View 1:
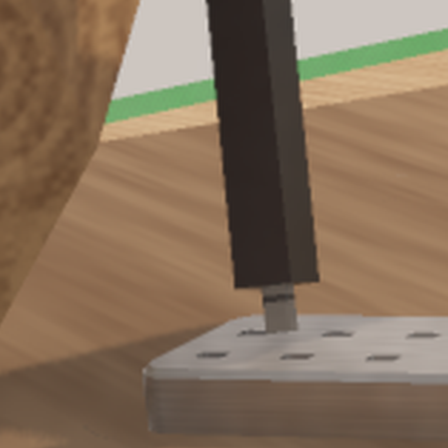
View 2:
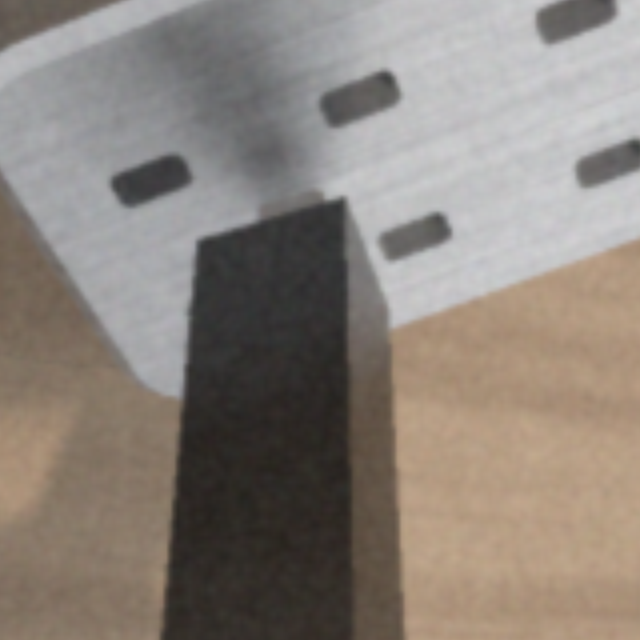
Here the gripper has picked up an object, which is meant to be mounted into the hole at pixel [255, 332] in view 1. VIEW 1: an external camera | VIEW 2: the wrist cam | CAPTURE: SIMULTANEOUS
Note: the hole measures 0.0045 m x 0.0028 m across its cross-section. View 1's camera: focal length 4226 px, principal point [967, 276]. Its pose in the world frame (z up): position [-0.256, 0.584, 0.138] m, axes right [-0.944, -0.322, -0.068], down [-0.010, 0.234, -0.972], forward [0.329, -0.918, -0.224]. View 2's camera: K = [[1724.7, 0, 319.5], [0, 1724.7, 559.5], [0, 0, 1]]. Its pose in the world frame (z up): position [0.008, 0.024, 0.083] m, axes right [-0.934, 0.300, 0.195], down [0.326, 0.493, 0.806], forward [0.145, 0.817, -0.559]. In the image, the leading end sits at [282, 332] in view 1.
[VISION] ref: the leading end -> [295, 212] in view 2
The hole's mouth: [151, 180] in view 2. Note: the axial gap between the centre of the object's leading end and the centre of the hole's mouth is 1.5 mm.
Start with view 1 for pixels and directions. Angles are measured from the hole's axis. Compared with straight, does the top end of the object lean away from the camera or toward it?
away

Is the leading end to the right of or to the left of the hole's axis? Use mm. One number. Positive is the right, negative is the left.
3.6

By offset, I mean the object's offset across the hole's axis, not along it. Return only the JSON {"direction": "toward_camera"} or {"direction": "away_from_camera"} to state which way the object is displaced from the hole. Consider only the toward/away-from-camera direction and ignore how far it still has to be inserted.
{"direction": "toward_camera"}

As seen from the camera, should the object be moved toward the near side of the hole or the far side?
far
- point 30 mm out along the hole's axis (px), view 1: [231, 116]
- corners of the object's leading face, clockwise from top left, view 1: [264, 333], [291, 330], [299, 330], [273, 333]
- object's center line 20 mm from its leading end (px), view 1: [267, 183]
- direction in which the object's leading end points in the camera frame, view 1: [0.11, 0.99, -0.04]
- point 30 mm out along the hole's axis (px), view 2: [241, 615]
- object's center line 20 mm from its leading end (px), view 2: [291, 435]
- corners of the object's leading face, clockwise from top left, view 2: [255, 205], [322, 185], [335, 218], [269, 237]
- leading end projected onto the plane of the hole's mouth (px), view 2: [290, 194]
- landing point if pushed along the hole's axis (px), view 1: [283, 342]

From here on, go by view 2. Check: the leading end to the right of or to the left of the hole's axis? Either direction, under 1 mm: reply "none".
right

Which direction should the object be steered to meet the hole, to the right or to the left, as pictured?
It should be steered to the left.
